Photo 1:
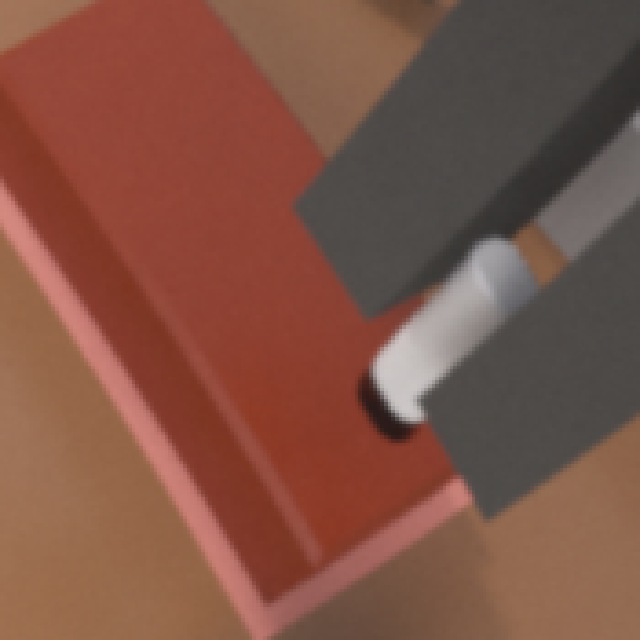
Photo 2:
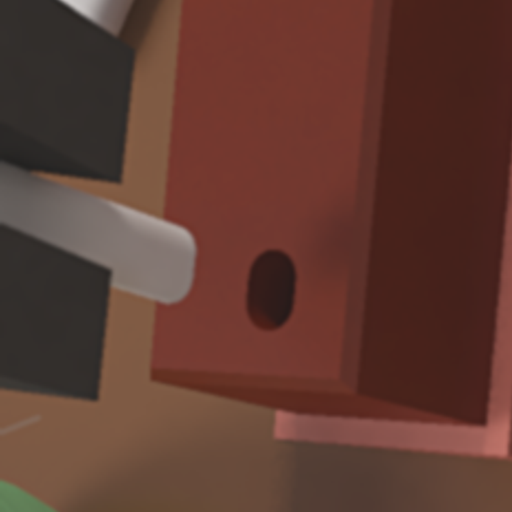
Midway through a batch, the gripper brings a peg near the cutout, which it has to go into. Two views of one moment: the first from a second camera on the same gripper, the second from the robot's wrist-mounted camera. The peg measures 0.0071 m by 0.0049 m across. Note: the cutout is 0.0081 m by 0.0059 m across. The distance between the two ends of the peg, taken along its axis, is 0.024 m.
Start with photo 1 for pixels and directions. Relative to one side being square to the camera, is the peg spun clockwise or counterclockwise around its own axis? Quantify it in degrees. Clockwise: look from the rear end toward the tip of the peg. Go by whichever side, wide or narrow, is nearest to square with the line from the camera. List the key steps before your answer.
Across its tip, its midline runs from [384, 352] to [423, 417]
Square to the camera, that would run from [379, 356] to [428, 413]
So it's rolled about 11° clockwise
Final answer: Clockwise, 11°

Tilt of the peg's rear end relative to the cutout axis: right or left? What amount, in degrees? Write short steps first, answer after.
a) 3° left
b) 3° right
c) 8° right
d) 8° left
Tip at [403, 385]
20 mm back along its center line: [487, 299]
If it were straight, that would be at [477, 306]
The difference has a component of 11.5 px right
At about 10.74 px/mm, that's 11.5 / 10.74 = 1.1 mm
Its rear end leans asin(1.1 / 20) = 3° that way, so its tip points left
Final answer: b

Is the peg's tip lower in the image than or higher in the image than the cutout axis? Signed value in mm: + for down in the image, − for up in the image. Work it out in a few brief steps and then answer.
Tip at [403, 385], cutout at [390, 403]
Gap along the axis ≈ 9.4 mm
Pushed straight in, it lands at [374, 415]
Its miss has a component of 10.4 px down in the image
Scale that way ≈ 10.22 px/mm
Offset = 10.4 / 10.22 = 1.0 mm
Final answer: +1.0

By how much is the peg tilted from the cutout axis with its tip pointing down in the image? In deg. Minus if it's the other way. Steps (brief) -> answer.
Tip at [403, 385]
20 mm back along its center line: [487, 299]
If it were straight, that would be at [477, 306]
The difference has a component of 6.5 px up in the image
At about 12.3 px/mm, that's 6.5 / 12.3 = 0.5 mm
Its rear end leans asin(0.5 / 20) = 1° that way, so its tip points down in the image
Final answer: +1
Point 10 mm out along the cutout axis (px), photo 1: [422, 370]
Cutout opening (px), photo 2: [271, 290]
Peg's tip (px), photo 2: [174, 265]
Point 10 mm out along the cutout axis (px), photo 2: [188, 263]
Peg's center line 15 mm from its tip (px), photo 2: [36, 219]
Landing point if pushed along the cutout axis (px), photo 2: [252, 290]
